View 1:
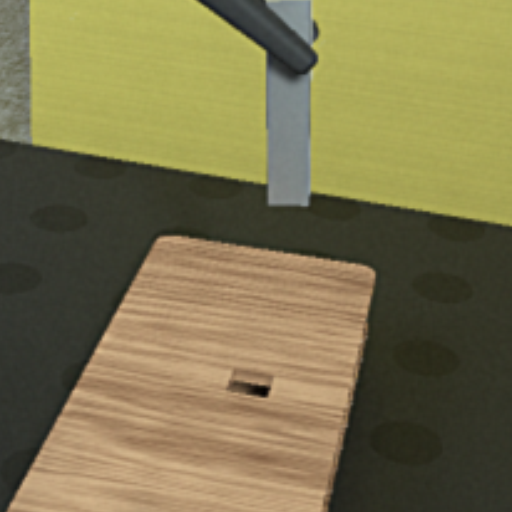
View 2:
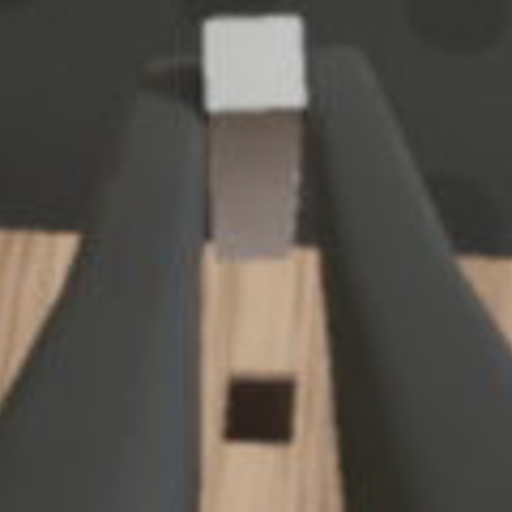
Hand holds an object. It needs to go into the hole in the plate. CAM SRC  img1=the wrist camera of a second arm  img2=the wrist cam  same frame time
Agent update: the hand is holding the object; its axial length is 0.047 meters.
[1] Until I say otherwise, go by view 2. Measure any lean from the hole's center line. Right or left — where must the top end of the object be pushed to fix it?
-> It must be pushed to the left.
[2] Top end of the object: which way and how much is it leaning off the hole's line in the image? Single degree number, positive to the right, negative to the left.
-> 2°
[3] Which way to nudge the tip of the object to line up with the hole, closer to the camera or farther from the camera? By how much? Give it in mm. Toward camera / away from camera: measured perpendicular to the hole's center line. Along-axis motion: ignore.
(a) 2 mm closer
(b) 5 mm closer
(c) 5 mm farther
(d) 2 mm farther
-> b
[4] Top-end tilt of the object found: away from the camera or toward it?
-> The top end is tilted 6° toward the camera.
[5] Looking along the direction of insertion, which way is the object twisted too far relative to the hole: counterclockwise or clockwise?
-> counterclockwise
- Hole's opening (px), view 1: (250, 383)
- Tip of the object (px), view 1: (289, 195)
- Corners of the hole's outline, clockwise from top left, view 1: (234, 368), (274, 375), (267, 398), (225, 391)
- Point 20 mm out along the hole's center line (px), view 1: (256, 314)
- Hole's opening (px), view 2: (259, 407)
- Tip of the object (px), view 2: (250, 222)
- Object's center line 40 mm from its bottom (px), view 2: (253, 91)
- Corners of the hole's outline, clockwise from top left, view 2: (226, 368), (298, 372), (293, 446), (219, 442)
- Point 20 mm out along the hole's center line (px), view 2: (255, 357)
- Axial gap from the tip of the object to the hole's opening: 53 mm
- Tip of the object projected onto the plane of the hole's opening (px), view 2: (263, 373)
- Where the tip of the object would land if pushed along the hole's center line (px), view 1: (269, 386)
